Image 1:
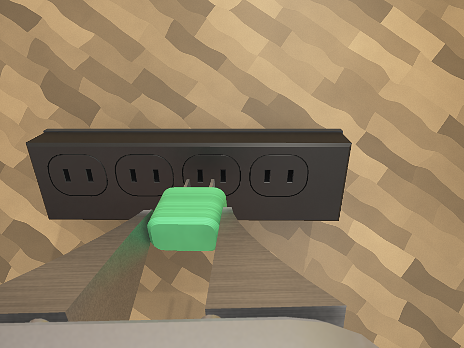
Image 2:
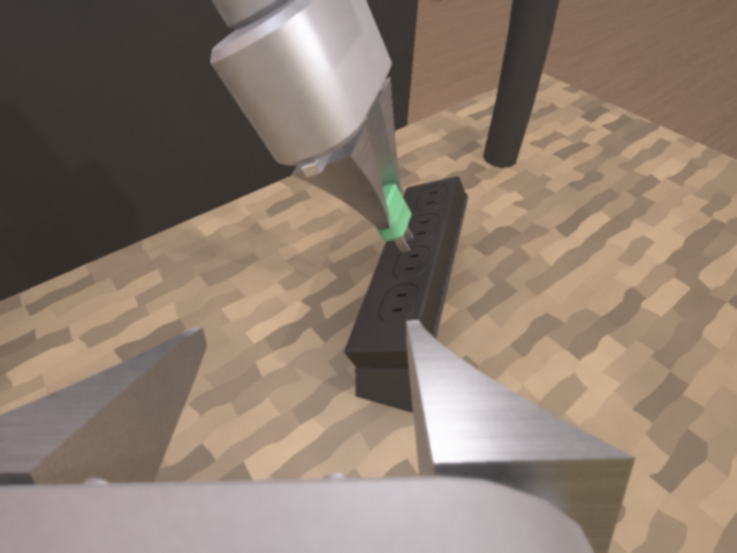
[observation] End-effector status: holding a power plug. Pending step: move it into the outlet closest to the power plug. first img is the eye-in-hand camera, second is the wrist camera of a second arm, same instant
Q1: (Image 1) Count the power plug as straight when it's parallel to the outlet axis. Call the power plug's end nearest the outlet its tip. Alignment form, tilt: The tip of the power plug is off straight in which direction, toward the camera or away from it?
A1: The tip is off straight by 4° toward the camera.
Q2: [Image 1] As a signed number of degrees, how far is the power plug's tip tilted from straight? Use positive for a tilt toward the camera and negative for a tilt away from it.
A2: +4°
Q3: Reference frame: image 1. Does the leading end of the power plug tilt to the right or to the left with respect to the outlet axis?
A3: right
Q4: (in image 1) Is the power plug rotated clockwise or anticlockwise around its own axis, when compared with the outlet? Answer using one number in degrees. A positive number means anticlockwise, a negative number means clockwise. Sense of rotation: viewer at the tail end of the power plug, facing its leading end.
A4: 3
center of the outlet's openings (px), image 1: (211, 176)
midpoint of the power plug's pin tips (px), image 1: (201, 183)
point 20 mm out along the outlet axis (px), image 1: (208, 193)
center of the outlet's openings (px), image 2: (411, 261)
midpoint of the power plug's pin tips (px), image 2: (407, 245)
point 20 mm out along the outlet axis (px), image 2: (400, 241)
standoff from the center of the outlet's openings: 11.6 mm
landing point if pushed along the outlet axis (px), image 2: (414, 257)
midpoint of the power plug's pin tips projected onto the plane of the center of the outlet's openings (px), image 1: (203, 174)
